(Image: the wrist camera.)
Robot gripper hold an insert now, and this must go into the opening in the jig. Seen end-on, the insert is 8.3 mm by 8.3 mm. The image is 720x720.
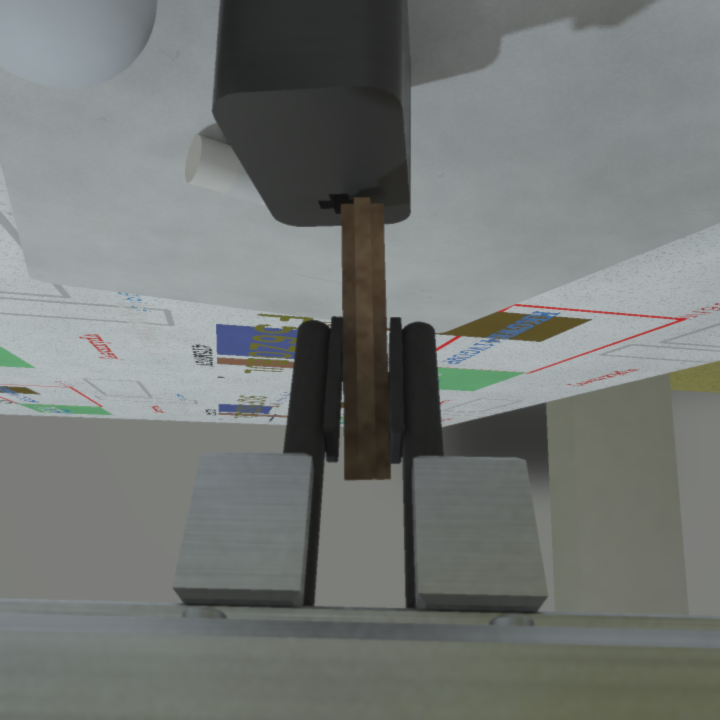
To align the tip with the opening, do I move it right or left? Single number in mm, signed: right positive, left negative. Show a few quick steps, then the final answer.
Tip at [362, 207], opening at [341, 204]
Gap along the axis ≈ 1.4 mm
Pushed straight in, it lands at [362, 200]
Its miss has a component of 20.9 px right
Scale that way ≈ 5.03 px/mm
Offset = 20.9 / 5.03 = 4.2 mm
Answer: -4.2

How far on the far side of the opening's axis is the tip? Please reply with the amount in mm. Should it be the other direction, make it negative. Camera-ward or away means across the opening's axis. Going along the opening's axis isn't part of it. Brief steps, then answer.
Tip at [362, 207], opening at [341, 204]
Gap along the axis ≈ 1.4 mm
Pushed straight in, it lands at [362, 200]
Its miss has a component of 4.2 px to the near side
Scale that way ≈ 2.25 px/mm
Offset = 4.2 / 2.25 = 1.9 mm
Answer: -1.9

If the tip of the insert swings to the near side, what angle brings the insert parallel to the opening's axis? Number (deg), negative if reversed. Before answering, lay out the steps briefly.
If it were straight, the insert would be seen about 65° from end-on
It's seen about 64° from end-on
Its back end leans 65 - 64 = 1° to the near side, so its tip points to the far side
Answer: 1

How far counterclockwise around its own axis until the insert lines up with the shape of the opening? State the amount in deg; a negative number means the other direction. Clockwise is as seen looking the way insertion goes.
6

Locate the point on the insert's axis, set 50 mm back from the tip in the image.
[367, 464]

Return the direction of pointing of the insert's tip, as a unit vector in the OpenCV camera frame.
[-0.02, -0.98, 0.21]

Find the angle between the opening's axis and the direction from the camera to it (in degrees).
65°

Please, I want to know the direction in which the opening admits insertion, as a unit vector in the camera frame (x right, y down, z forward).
[0.02, -0.98, 0.20]

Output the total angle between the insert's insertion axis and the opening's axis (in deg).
2°
